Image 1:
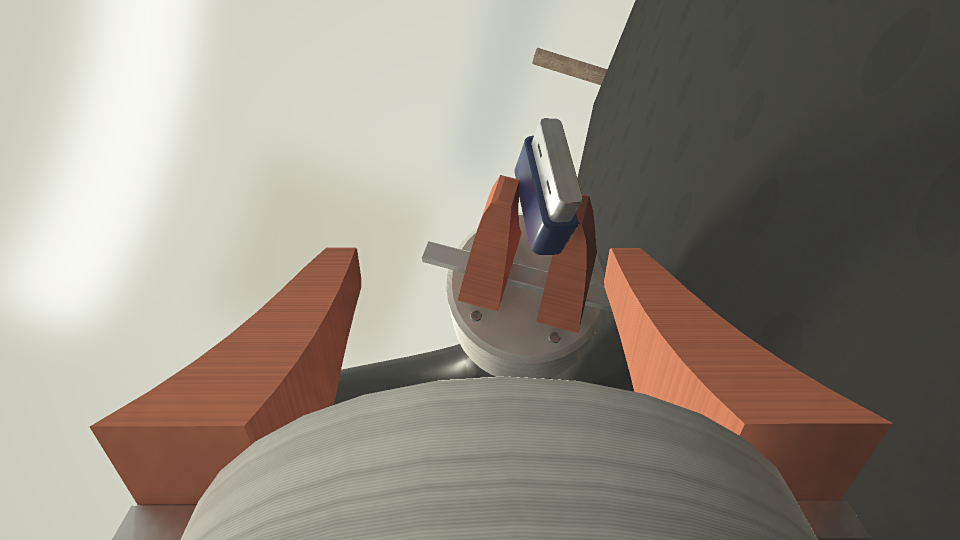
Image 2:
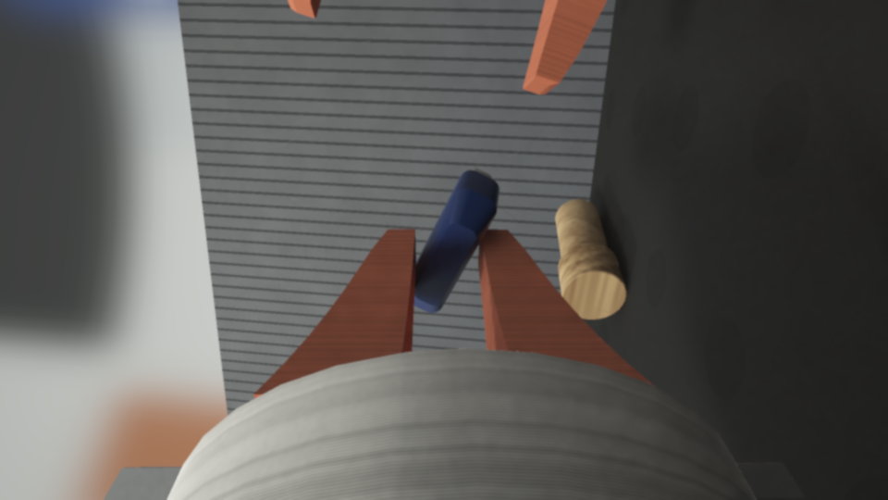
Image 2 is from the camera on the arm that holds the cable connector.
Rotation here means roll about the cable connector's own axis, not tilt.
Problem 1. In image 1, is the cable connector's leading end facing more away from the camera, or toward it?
Toward
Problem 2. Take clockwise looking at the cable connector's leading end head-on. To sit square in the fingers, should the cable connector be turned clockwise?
Yes
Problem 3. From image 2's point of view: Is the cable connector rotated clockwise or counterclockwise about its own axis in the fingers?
Clockwise
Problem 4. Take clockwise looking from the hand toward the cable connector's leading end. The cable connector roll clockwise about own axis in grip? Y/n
Yes
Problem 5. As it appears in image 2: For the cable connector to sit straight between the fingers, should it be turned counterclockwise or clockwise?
Counterclockwise
